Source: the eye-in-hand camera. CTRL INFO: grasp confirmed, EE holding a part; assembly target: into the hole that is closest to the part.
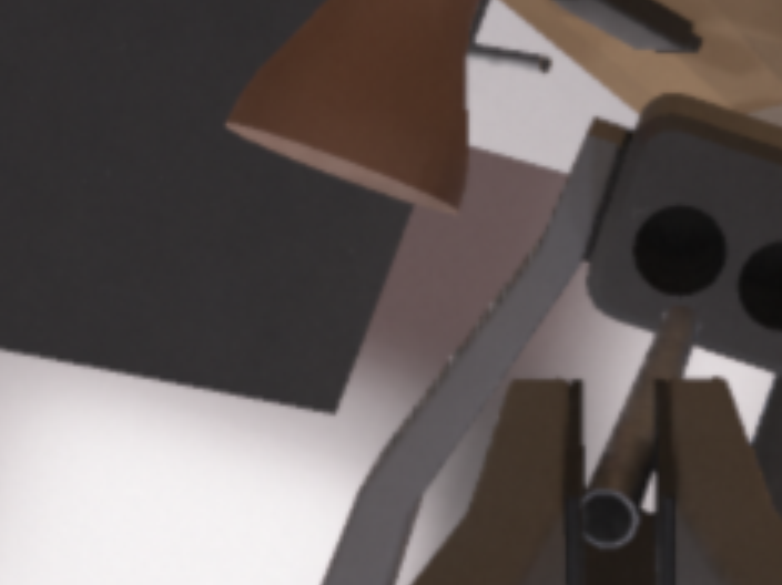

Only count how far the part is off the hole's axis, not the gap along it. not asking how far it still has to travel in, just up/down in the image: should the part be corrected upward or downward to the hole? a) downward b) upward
b

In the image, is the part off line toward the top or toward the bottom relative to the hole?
Toward the bottom

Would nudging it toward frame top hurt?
No

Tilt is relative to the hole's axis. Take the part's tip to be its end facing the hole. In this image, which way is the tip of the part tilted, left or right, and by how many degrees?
Right, 5 degrees
